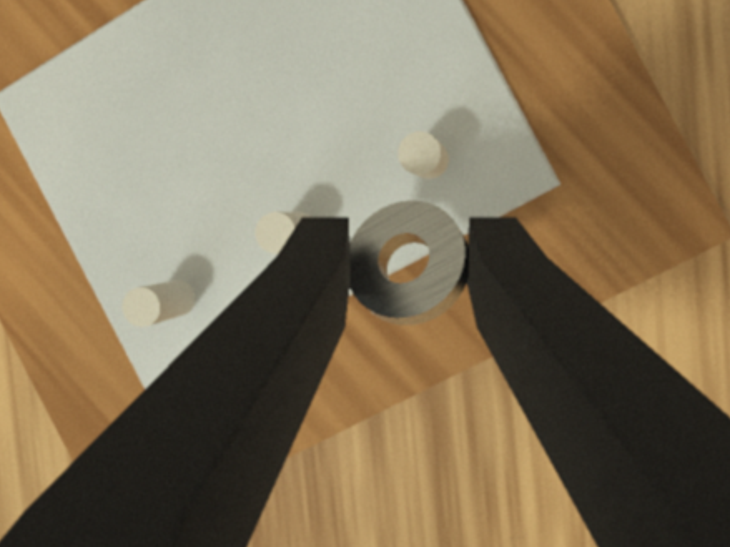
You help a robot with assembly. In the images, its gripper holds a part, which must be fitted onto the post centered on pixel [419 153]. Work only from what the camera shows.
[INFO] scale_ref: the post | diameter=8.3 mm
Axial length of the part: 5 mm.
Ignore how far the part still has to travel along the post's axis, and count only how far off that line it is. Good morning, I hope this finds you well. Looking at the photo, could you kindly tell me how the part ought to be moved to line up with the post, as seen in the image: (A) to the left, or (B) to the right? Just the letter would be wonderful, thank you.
A
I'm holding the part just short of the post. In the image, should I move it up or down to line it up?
up
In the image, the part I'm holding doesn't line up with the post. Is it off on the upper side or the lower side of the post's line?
lower
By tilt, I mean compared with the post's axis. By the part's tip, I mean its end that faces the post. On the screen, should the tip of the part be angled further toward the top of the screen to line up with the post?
Yes
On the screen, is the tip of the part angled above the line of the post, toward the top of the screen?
No
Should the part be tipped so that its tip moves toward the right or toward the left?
Its tip should move toward the left.
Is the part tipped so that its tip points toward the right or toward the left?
Its tip points toward the right.
